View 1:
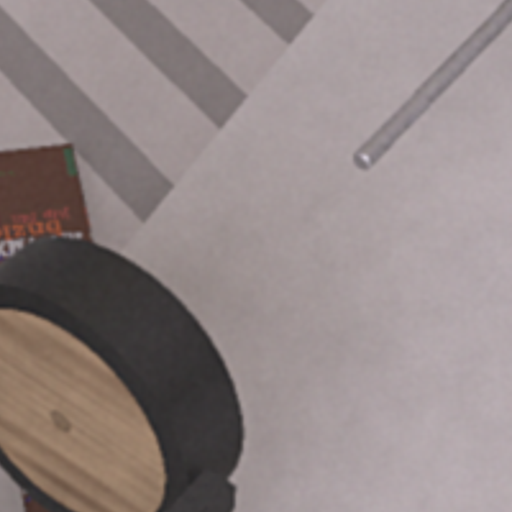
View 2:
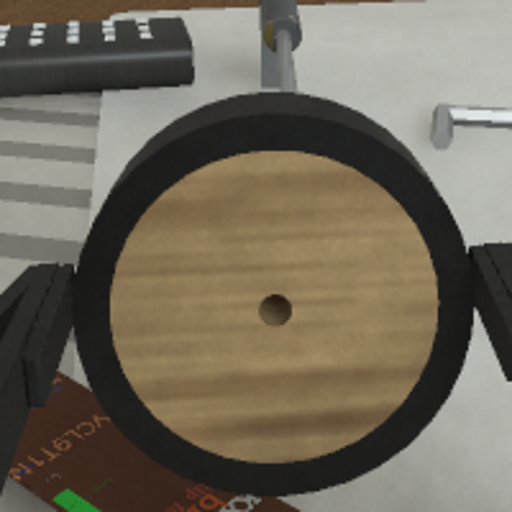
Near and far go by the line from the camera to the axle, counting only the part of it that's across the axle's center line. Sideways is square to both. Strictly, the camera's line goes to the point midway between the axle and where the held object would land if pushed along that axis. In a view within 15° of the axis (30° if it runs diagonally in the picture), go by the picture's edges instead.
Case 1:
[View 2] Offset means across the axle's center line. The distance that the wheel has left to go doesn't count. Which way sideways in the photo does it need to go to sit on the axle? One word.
right
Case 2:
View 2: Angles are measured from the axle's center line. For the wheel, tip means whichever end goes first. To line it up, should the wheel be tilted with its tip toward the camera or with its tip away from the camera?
Tilt it 7° with its tip toward the camera.
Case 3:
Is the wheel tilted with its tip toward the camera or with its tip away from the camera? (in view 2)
It's tilted 7° with its tip away from the camera.
